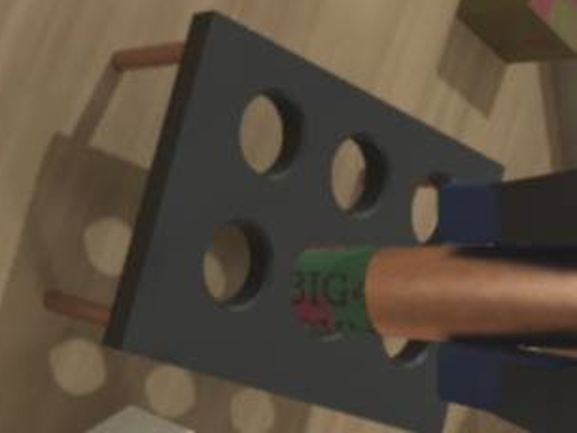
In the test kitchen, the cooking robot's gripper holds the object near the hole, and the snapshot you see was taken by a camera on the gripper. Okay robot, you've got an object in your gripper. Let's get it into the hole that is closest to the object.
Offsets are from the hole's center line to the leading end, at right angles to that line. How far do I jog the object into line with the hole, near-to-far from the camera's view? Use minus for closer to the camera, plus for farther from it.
+8.4 mm

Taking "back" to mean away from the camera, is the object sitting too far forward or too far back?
too far forward

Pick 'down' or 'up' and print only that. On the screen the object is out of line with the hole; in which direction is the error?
down

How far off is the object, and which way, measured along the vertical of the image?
2.1 mm toward the bottom

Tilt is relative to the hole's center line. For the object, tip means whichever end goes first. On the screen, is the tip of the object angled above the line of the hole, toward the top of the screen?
No

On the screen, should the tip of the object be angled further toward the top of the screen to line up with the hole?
Yes

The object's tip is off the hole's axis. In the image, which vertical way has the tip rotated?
Down

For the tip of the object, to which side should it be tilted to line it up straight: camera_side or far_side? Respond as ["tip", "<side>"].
["tip", "far_side"]
